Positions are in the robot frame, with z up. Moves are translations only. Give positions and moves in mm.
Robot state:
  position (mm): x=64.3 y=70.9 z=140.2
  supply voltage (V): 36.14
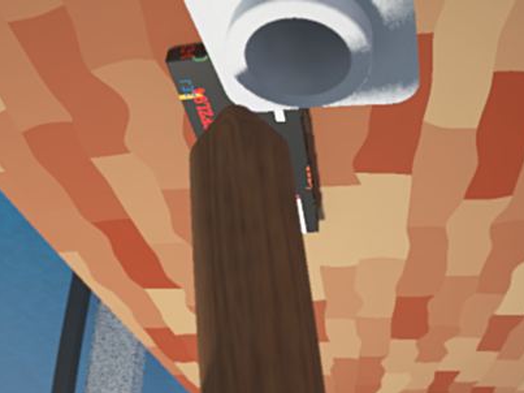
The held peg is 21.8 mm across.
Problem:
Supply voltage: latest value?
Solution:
36.14 V

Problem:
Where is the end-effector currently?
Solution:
x=64.3 y=70.9 z=140.2
